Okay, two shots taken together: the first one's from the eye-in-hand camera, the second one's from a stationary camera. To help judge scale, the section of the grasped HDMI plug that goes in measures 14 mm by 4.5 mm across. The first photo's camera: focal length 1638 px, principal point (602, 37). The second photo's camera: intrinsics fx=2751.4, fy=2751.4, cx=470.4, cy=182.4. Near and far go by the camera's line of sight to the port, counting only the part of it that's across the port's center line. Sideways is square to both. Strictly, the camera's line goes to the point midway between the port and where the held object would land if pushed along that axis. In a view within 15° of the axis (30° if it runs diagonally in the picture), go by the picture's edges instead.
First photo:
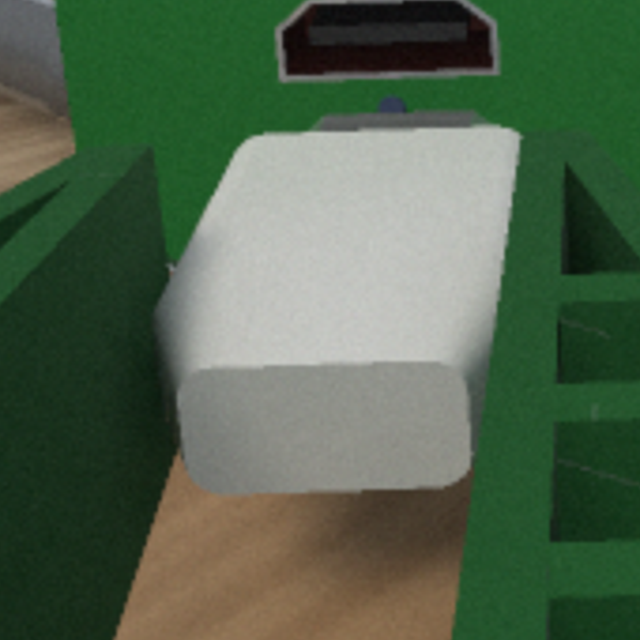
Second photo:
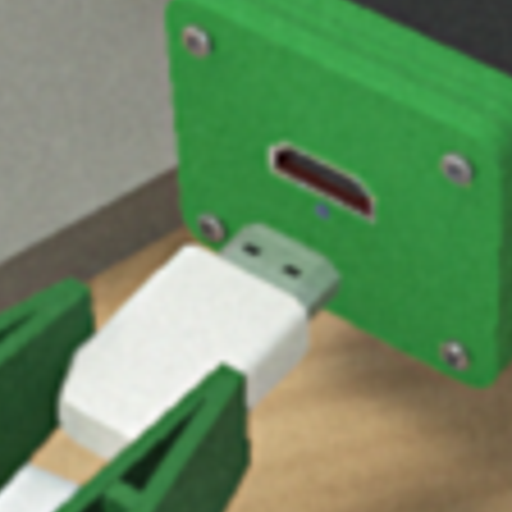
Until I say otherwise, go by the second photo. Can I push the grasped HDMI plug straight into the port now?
Not yet. Move the grasped HDMI plug 3.8 mm left and 3.4 mm to the near side. Then guide it straight in.
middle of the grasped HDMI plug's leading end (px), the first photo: (402, 142)
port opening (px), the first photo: (386, 37)
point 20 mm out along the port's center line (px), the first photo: (349, 143)
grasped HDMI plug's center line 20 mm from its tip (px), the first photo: (365, 277)
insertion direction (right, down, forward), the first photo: [-0.02, -0.32, 0.95]
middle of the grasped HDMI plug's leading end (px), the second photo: (294, 251)
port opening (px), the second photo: (322, 178)
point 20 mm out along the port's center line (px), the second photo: (221, 279)
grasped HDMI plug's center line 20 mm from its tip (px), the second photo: (190, 355)
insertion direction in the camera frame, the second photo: [0.56, -0.59, 0.58]
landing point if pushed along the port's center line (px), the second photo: (333, 211)
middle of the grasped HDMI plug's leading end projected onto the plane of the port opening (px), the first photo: (413, 99)

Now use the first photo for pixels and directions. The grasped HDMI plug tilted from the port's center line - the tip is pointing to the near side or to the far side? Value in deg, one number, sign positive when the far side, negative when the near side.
0
